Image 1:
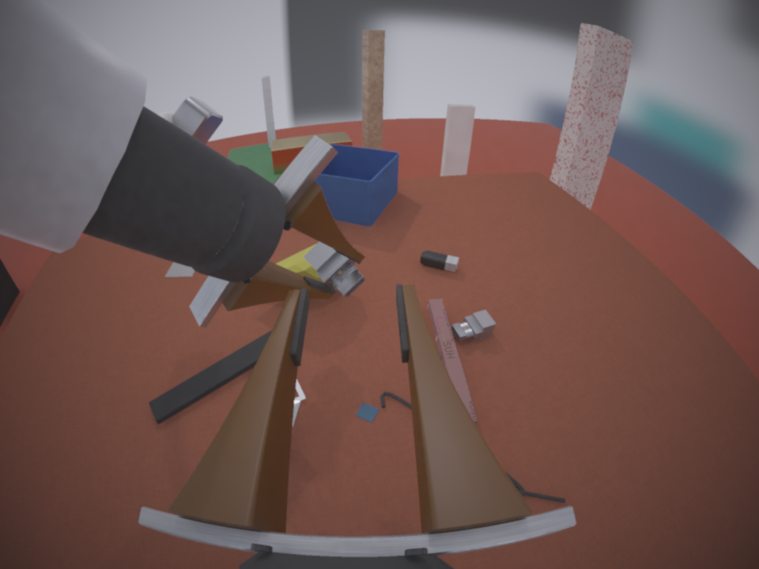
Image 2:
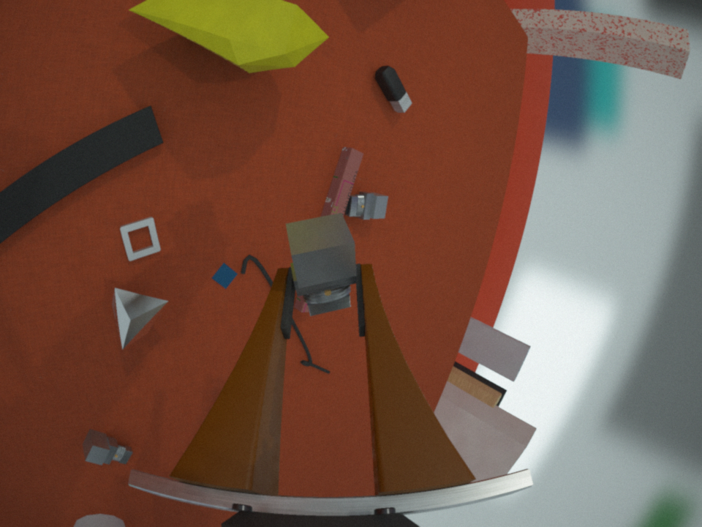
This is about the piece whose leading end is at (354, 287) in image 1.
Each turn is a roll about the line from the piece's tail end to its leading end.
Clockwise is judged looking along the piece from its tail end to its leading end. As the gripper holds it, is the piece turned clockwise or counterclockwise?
counterclockwise
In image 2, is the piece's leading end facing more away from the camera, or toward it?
away
